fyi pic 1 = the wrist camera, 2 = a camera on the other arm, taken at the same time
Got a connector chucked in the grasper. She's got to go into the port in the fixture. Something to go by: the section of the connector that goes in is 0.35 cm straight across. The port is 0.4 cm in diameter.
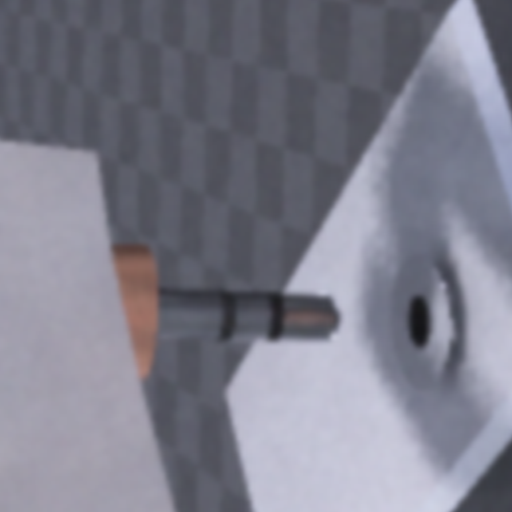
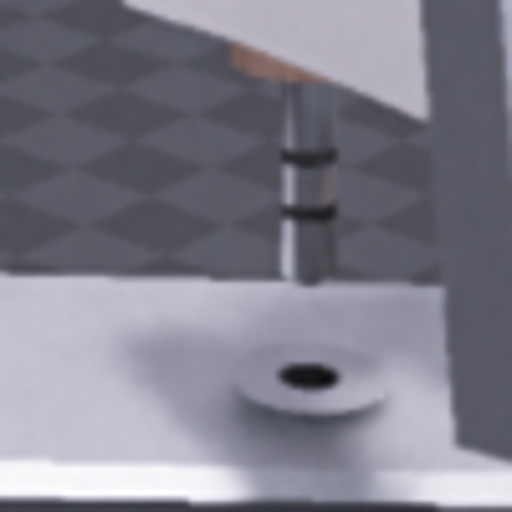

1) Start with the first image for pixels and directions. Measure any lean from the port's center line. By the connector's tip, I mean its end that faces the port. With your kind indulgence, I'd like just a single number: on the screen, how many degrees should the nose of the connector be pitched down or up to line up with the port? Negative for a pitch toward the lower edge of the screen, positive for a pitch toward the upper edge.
+4°

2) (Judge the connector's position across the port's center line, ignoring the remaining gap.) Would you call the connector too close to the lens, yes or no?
No

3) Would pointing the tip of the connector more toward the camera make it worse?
Yes

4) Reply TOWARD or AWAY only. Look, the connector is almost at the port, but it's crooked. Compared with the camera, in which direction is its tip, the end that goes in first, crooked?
TOWARD

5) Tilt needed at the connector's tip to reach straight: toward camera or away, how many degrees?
Away, 6°
